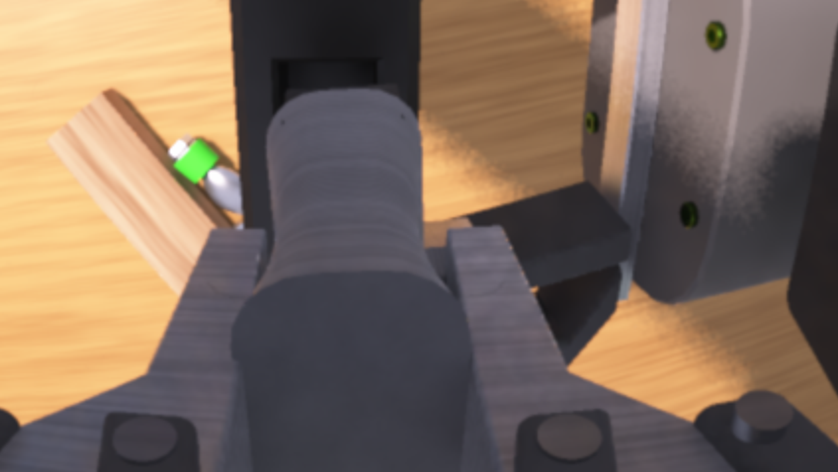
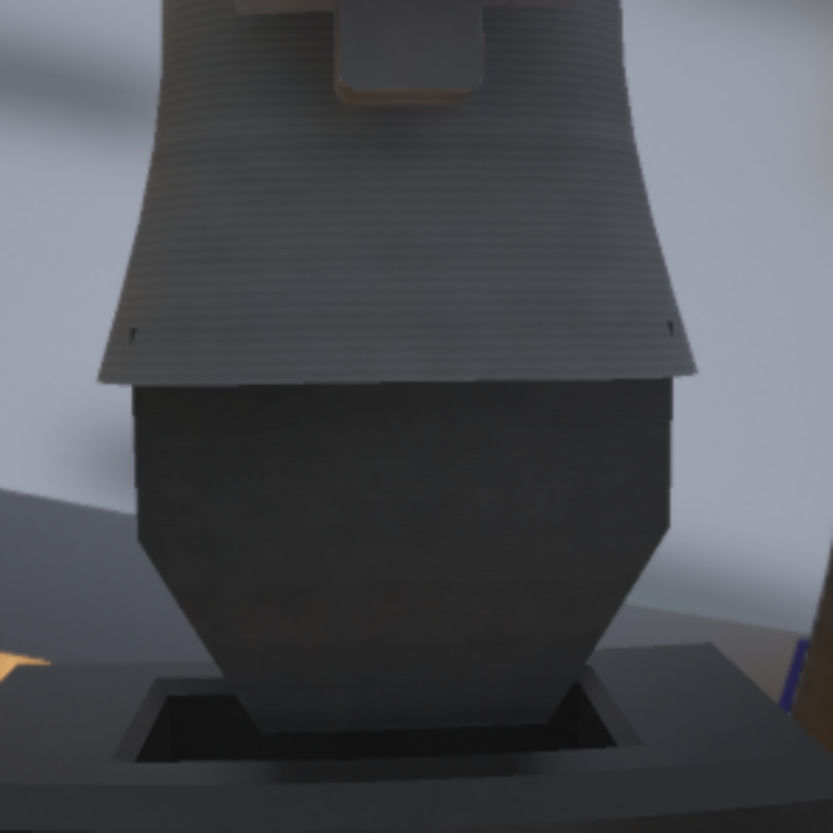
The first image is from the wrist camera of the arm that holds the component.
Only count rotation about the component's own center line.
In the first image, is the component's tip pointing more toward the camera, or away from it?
away
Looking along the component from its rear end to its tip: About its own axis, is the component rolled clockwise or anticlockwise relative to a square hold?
anticlockwise
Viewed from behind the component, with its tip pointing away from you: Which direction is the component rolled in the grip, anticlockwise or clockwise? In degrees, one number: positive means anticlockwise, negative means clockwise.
2
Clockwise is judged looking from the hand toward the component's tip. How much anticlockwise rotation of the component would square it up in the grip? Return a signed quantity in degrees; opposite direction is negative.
-2
